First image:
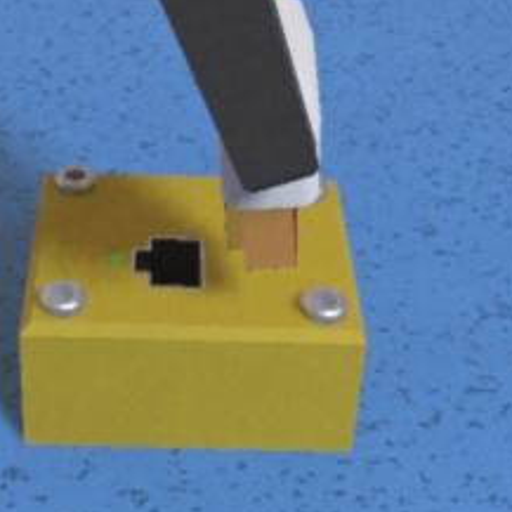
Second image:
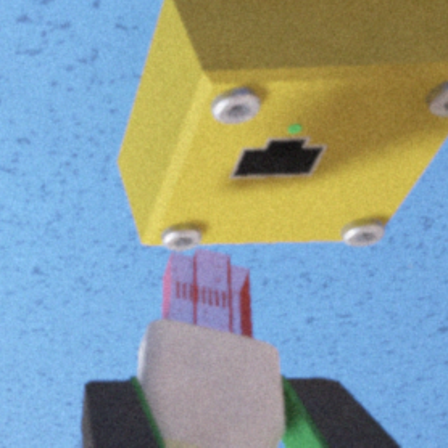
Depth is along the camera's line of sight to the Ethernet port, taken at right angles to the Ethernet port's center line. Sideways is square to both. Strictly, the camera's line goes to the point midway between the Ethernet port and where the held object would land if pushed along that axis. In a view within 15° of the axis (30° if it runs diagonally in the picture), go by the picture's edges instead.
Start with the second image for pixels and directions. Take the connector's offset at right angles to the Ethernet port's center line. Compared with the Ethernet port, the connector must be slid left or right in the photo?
Right
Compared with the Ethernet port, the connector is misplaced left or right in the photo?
Left
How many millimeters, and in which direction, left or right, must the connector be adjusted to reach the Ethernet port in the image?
16.3 mm, right
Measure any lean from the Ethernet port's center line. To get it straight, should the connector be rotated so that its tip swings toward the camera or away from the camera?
Toward the camera
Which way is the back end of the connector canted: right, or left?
It's canted left.
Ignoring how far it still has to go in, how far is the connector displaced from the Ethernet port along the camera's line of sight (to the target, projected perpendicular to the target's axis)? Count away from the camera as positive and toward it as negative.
+5.0 mm
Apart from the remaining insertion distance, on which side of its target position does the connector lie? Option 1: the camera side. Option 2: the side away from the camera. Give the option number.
2
